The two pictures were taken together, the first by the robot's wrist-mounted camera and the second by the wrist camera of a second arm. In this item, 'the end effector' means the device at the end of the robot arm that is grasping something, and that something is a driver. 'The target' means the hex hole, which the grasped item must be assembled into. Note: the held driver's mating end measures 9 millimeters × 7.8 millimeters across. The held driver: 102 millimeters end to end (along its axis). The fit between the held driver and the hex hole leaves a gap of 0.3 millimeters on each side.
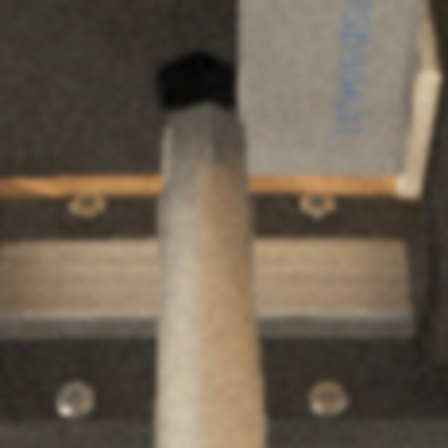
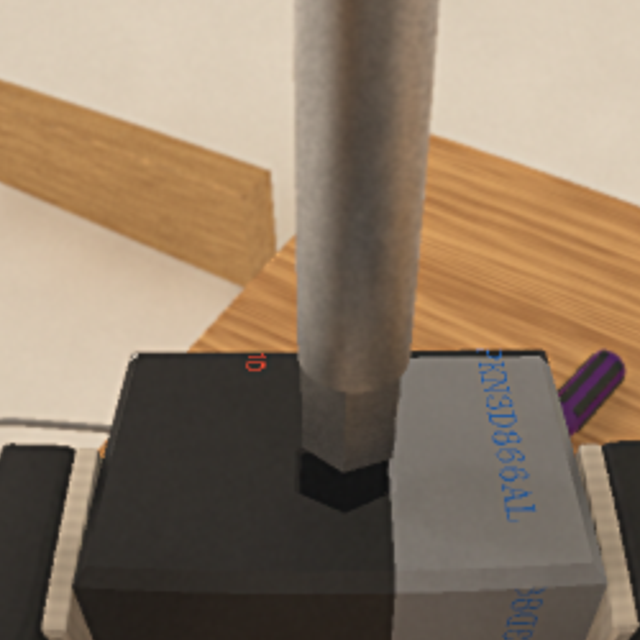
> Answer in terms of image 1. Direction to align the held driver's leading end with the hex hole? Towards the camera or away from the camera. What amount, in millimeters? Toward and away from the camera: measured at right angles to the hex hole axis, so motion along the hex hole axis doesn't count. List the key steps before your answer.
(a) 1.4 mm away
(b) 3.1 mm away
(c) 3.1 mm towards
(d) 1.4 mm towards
Image 1: tip at [203, 132], hex hole at [199, 89]
Image 2: tip at [350, 437], hex hole at [344, 470]
Let g be the gap along the axis, d the offset away from image 1's camera, and s the offset to the right in image 1
s ≈ 0.6 mm
In image 1 it looks 4.4 mm out along the axis: 0.59 g + 0.81 d = 4.4
In image 2 it looks 2.8 mm out along the axis: 0.68 g - 0.74 d - 0.01 s = 2.8
Solving: g = 5.6 mm, d = 1.4 mm
So: d

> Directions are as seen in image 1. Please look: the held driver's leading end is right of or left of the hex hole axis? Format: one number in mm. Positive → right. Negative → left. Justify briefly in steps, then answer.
Tip at [203, 132], hex hole at [199, 89]
Gap along the axis ≈ 5.6 mm
Pushed straight in, it lands at [204, 99]
Its miss has a component of 5.3 px right
Scale that way ≈ 9.57 px/mm
Offset = 5.3 / 9.57 = 0.6 mm
So: 0.6

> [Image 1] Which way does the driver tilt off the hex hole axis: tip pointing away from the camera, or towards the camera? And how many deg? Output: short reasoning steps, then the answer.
Tip at [203, 132]
30 mm back along its center line: [209, 358]
If it were straight, that would be at [201, 349]
The difference has a component of 9.0 px away from the camera
At about 7.8 px/mm, that's 9.0 / 7.8 = 1.2 mm
Its tail end leans asin(1.2 / 30) = 2° that way, so its tip points towards the camera
So: towards, 2°

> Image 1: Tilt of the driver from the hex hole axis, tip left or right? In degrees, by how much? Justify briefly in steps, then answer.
Tip at [203, 132]
30 mm back along its center line: [209, 358]
If it were straight, that would be at [201, 349]
The difference has a component of 7.5 px right
At about 11.53 px/mm, that's 7.5 / 11.53 = 0.7 mm
Its tail end leans asin(0.7 / 30) = 1° that way, so its tip points left
So: left, 1°

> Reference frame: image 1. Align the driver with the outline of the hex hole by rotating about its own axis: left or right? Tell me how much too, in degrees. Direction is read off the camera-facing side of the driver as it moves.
left, 9°

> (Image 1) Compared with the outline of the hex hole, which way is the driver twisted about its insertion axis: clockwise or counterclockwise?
It's twisted clockwise.
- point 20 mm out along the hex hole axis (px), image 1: [197, 216]
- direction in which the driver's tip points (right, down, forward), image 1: [-0.02, -0.85, 0.53]
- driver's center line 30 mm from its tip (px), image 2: [362, 127]
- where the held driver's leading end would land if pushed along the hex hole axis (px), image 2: [350, 480]

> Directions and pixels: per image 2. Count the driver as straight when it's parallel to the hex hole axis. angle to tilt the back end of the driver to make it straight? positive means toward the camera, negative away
-2°

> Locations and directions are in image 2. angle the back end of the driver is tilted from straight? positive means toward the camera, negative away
+2°
